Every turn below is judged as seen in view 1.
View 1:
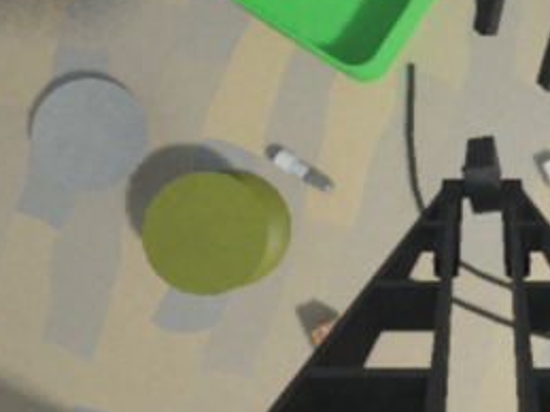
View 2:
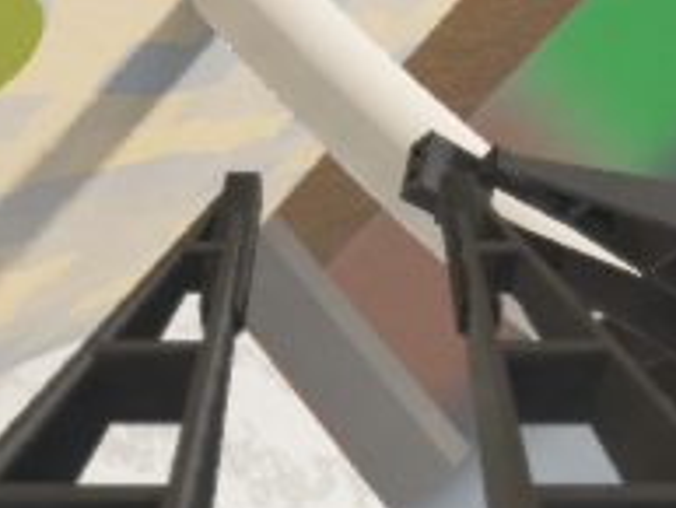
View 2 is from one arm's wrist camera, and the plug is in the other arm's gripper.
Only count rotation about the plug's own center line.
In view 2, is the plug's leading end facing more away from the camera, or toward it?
toward
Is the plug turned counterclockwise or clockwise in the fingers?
counterclockwise
